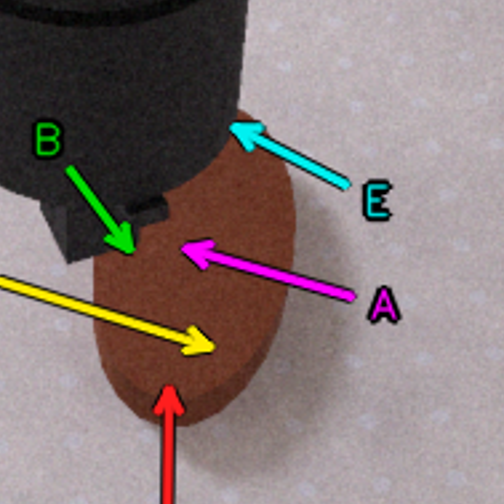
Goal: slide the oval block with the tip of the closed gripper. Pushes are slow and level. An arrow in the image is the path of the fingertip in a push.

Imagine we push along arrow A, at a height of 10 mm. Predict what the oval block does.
It slides along with almost no turn.
